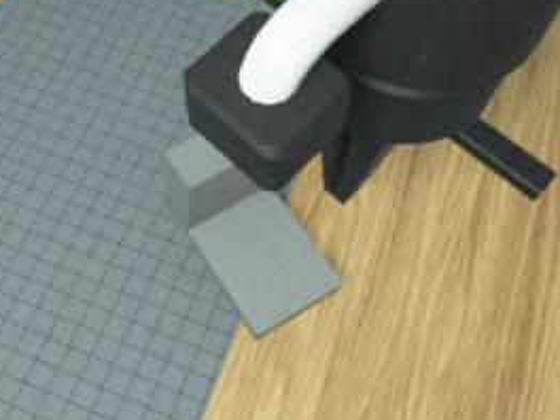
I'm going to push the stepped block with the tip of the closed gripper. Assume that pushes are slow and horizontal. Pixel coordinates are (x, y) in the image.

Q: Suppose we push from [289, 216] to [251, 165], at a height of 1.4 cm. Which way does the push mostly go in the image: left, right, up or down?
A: up

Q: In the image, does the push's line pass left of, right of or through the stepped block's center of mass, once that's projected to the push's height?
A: Right of it

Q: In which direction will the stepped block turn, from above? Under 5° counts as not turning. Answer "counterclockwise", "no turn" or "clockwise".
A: counterclockwise
